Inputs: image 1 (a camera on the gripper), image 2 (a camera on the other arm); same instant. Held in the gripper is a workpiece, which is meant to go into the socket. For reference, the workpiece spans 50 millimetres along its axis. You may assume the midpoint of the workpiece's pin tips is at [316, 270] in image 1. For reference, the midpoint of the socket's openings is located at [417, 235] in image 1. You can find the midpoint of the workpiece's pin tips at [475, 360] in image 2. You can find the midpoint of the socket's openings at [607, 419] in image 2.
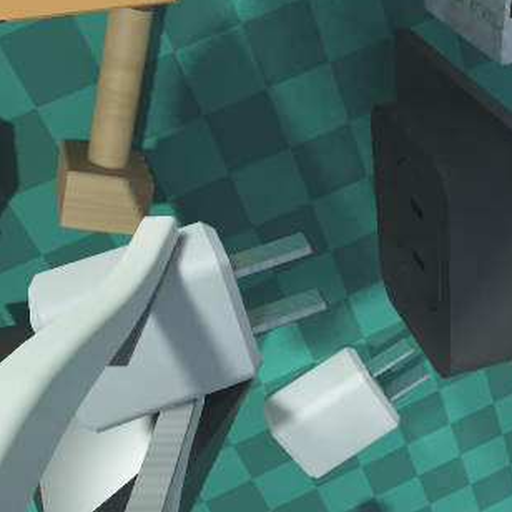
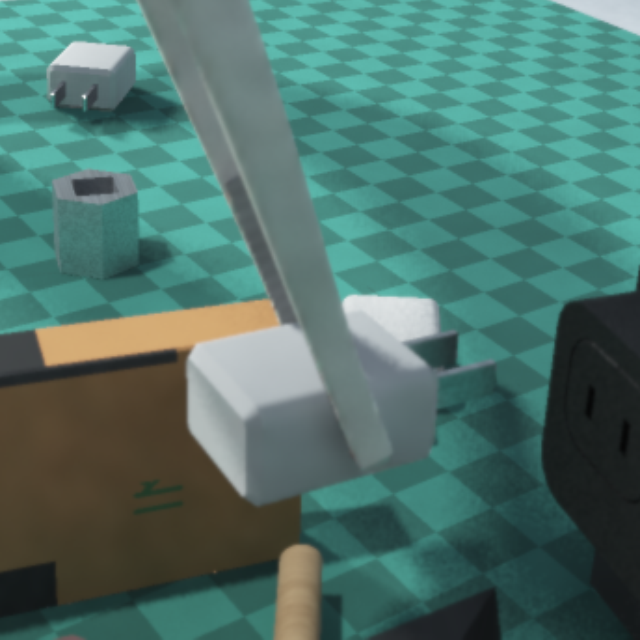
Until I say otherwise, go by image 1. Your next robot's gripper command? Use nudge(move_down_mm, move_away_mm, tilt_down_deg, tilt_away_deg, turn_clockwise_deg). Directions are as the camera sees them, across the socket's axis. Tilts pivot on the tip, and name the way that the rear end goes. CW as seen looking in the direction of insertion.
nudge(-2.3, 15.4, -6, -3, 3)
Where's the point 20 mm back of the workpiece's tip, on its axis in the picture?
[216, 304]
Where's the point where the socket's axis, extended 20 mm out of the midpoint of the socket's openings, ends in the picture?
[329, 255]
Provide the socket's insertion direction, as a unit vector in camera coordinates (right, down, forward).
[0.93, -0.25, 0.26]
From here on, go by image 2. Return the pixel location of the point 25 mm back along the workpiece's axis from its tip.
[353, 391]
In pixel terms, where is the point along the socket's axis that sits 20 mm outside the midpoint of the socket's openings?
[514, 438]
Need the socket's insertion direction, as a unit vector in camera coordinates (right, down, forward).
[0.90, -0.10, 0.42]
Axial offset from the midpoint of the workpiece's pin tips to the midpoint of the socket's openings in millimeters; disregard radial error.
26 mm
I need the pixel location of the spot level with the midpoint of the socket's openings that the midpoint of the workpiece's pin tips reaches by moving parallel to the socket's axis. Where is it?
[599, 338]
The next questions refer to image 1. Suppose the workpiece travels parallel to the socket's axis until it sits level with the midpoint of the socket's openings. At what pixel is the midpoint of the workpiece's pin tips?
[442, 240]
